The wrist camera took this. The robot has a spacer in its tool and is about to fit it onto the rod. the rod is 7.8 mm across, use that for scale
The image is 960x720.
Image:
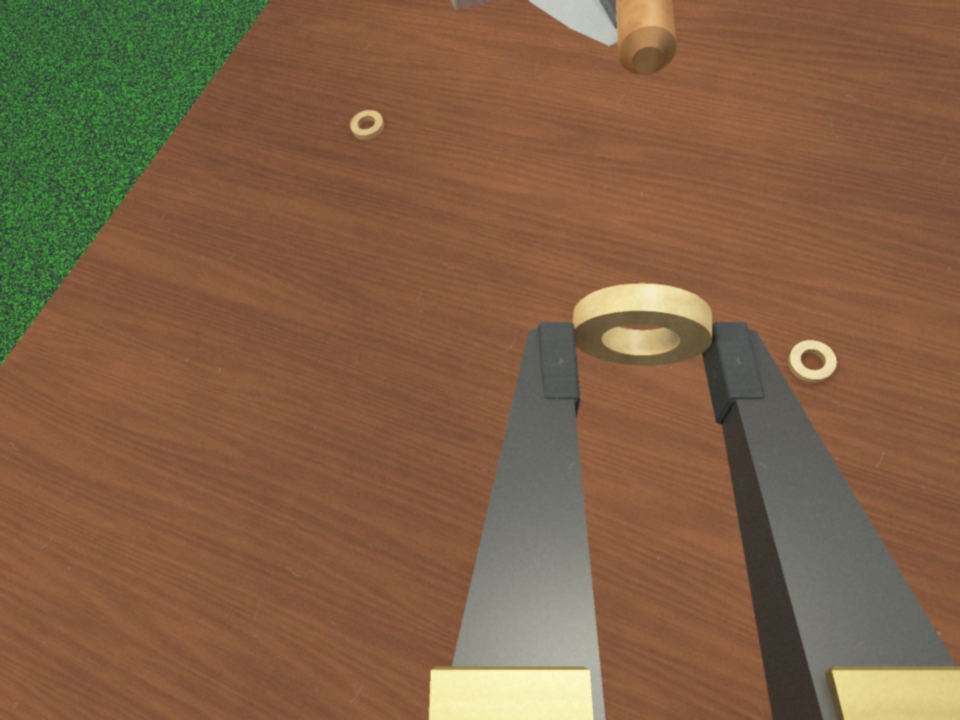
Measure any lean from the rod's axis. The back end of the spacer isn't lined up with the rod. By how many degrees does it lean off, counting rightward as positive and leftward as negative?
-4°

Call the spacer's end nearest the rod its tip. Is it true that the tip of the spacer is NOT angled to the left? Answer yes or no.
yes

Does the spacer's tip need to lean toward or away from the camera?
It needs to lean away from the camera.

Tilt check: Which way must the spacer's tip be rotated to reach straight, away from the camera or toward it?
The tip must be rotated 6° away from the camera.

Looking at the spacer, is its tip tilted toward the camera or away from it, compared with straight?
toward

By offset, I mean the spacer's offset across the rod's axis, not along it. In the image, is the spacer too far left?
Yes

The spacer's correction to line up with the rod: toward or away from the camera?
Toward

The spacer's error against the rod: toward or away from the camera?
Away

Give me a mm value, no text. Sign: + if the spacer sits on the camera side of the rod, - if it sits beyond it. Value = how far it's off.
-28.2
